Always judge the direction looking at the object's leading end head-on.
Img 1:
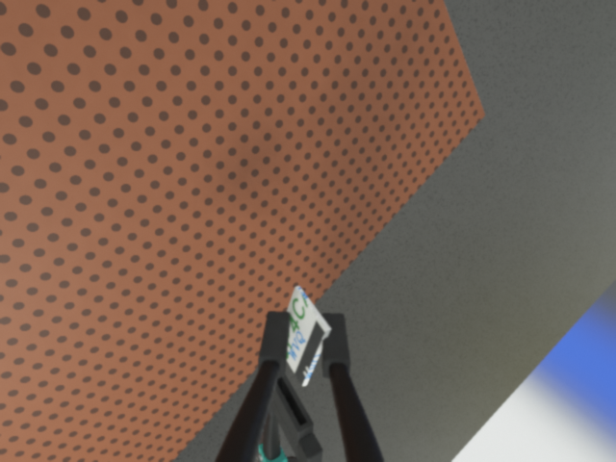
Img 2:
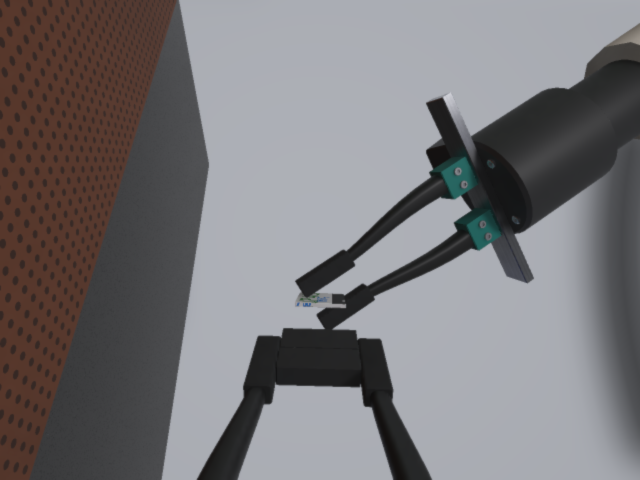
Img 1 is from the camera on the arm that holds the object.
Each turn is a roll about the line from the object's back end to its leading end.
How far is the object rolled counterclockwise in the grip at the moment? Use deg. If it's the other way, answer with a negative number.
-32
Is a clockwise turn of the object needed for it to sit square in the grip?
no
